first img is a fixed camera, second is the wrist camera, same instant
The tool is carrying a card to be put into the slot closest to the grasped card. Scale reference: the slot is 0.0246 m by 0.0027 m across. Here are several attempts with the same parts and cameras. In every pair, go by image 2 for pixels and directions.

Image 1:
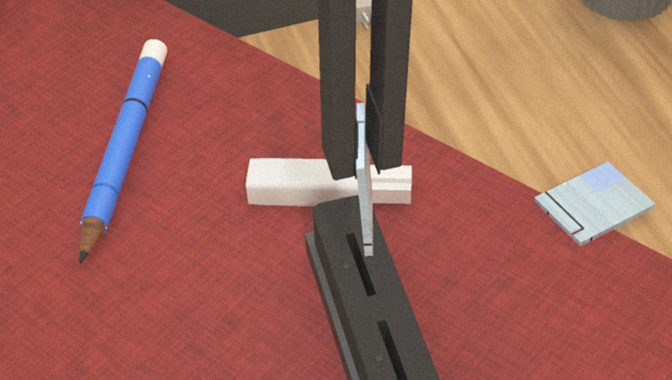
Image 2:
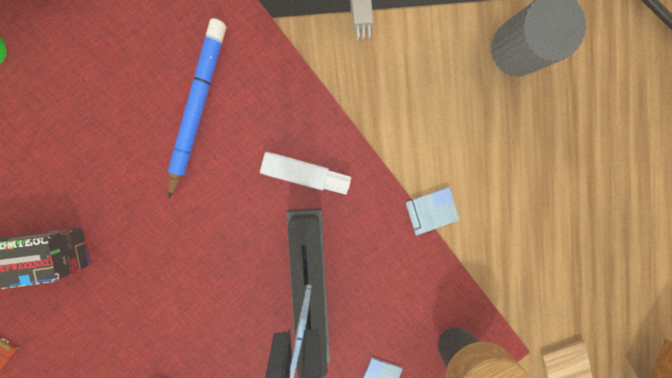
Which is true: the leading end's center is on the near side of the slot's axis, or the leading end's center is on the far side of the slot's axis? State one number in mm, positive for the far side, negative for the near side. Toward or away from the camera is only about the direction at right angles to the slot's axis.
10
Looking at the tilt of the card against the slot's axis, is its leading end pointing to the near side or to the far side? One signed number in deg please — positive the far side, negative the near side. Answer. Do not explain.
1.1
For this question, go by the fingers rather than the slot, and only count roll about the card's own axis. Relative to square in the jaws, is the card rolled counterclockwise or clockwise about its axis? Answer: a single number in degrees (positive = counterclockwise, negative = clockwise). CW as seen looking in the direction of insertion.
-15.6
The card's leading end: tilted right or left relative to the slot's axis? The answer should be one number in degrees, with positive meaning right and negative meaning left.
2.6
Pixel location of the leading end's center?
(304, 308)
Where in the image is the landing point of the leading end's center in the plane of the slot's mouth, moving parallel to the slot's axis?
(306, 282)
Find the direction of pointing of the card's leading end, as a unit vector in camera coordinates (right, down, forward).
[-0.03, -0.06, 1.00]

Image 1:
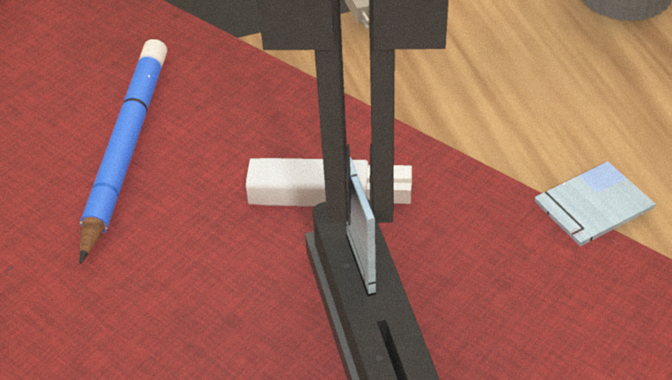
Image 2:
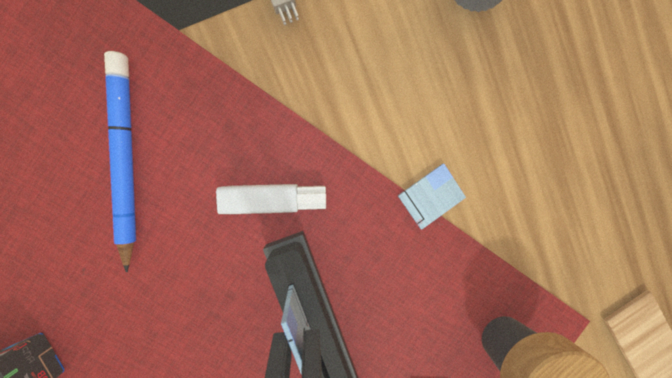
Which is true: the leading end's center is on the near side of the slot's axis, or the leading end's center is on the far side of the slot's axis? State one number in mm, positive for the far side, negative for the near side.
0
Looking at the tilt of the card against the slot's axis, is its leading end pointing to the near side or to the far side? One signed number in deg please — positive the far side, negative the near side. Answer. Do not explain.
-0.1
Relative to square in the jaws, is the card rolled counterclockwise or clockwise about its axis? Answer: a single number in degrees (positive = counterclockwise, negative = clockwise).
16.6
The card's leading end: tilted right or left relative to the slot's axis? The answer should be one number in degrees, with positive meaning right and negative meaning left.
0.0
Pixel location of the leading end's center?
(299, 307)
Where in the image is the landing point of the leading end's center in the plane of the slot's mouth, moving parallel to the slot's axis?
(299, 306)
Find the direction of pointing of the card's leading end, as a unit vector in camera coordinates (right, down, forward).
[-0.07, -0.09, 0.99]

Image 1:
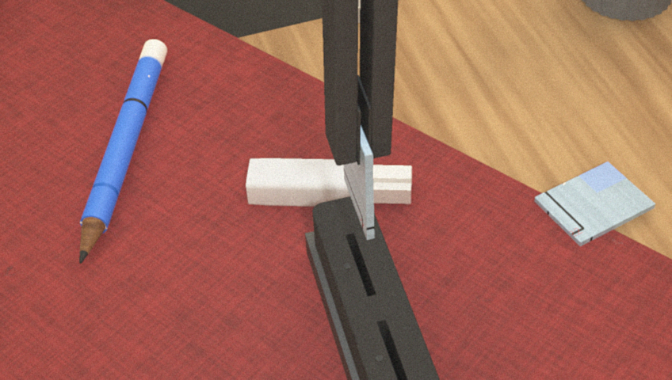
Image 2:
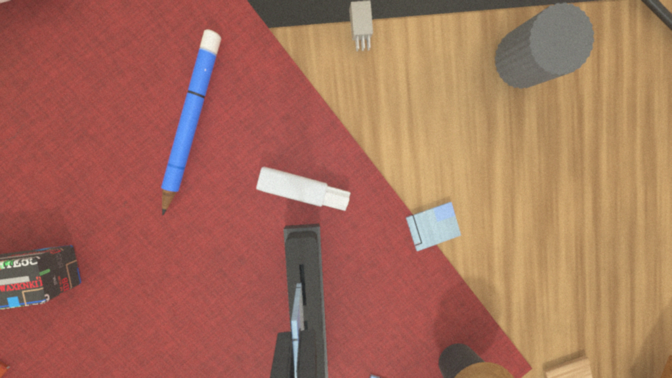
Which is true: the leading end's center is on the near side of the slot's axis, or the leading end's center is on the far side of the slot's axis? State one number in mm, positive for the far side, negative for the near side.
0
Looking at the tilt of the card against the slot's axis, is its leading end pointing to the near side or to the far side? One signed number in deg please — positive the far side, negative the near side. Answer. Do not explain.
0.0
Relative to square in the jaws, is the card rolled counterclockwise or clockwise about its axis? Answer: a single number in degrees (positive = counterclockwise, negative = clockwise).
0.0
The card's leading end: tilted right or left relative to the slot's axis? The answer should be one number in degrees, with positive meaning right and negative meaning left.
0.0
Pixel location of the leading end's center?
(300, 306)
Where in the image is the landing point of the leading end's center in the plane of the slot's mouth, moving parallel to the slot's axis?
(302, 285)
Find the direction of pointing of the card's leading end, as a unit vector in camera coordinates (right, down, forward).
[-0.08, -0.10, 0.99]
